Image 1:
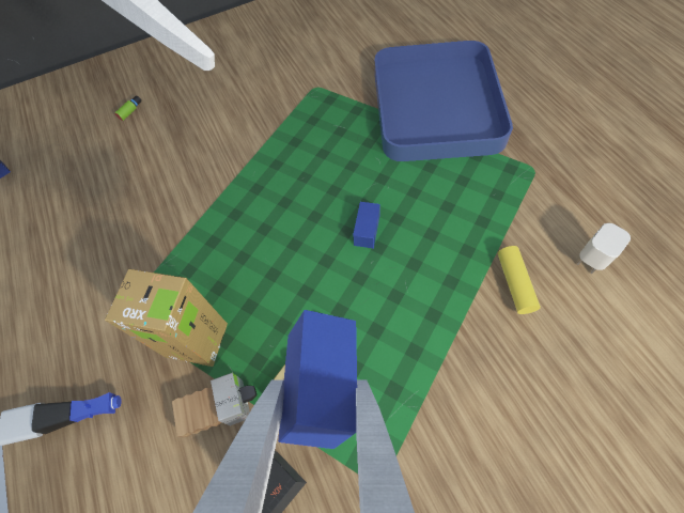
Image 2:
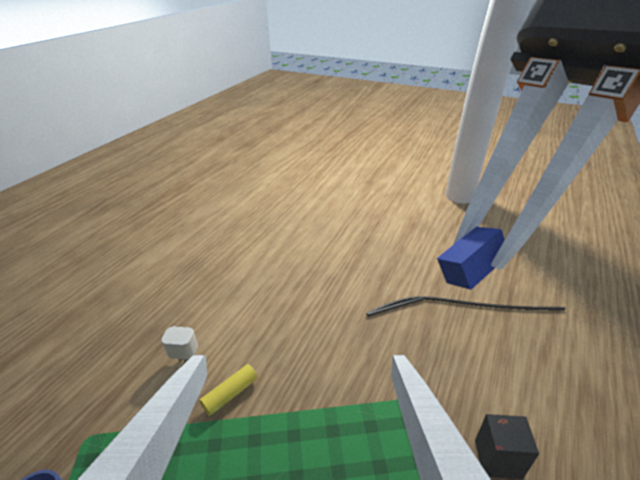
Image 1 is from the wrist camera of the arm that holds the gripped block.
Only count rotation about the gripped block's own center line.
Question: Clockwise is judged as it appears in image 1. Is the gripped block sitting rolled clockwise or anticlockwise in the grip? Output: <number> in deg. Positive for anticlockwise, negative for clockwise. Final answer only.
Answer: -22
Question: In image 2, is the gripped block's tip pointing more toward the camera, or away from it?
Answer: Toward
